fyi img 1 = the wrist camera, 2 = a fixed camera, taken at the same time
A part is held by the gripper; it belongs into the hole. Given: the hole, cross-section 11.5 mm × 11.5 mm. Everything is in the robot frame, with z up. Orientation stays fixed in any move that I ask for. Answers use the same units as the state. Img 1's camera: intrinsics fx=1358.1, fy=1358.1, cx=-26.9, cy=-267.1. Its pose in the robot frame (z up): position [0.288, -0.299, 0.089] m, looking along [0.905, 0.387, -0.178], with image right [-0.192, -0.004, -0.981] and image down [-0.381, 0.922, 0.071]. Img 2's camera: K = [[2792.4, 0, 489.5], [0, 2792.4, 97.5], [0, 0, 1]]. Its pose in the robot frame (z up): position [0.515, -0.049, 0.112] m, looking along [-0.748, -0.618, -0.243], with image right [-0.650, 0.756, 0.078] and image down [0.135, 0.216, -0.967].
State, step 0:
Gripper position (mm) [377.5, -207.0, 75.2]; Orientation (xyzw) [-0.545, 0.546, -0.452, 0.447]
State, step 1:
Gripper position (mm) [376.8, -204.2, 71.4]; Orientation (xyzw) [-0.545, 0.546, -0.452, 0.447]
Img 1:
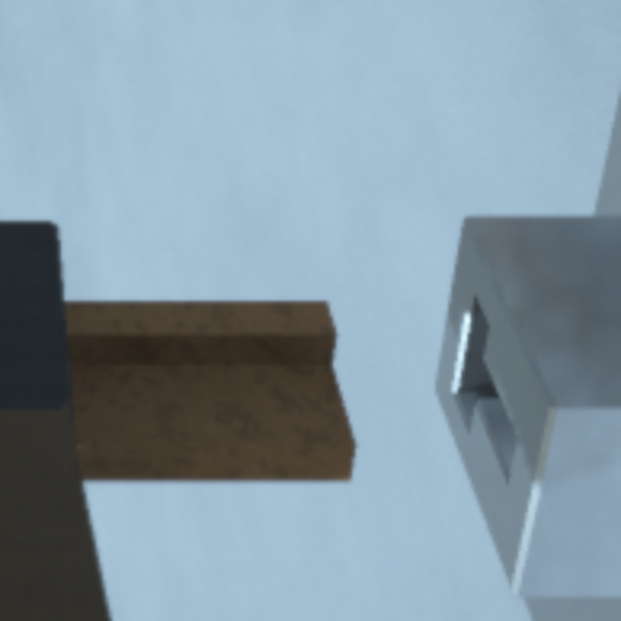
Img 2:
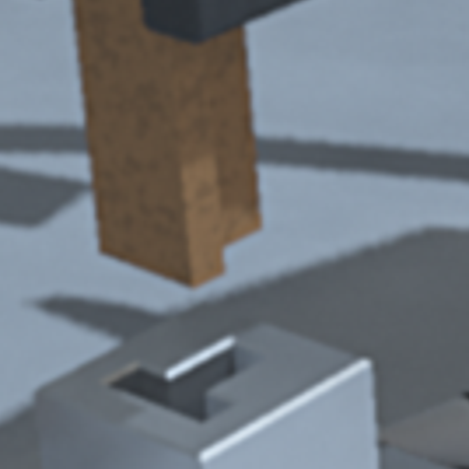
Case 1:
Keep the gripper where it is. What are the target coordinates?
[376.8, -204.2, 71.4]

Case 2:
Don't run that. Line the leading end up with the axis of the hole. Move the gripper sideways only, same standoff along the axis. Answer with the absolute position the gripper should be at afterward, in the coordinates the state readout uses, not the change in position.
[376.5, -205.3, 71.5]

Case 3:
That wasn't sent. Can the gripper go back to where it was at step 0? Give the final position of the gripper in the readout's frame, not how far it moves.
[377.5, -207.0, 75.2]
